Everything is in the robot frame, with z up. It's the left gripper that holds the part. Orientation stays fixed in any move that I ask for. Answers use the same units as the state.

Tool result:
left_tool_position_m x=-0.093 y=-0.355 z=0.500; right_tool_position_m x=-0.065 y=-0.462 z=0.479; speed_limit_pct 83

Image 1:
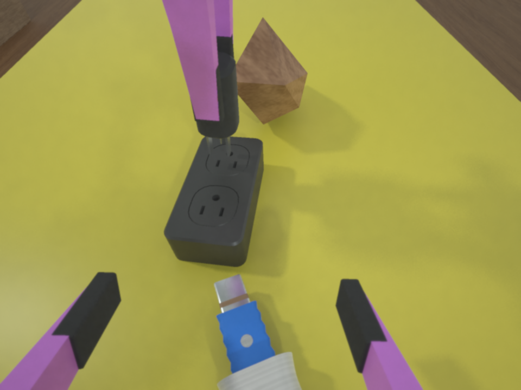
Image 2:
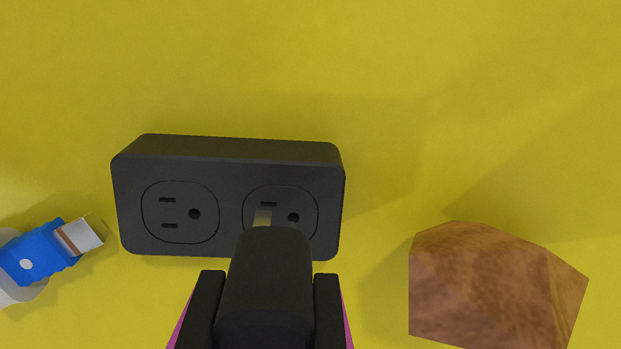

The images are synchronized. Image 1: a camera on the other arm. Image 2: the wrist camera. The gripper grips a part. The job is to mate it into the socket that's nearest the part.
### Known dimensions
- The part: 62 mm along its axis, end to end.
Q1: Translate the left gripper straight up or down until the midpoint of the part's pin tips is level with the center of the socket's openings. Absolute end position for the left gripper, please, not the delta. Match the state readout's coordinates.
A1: x=-0.093 y=-0.355 z=0.489
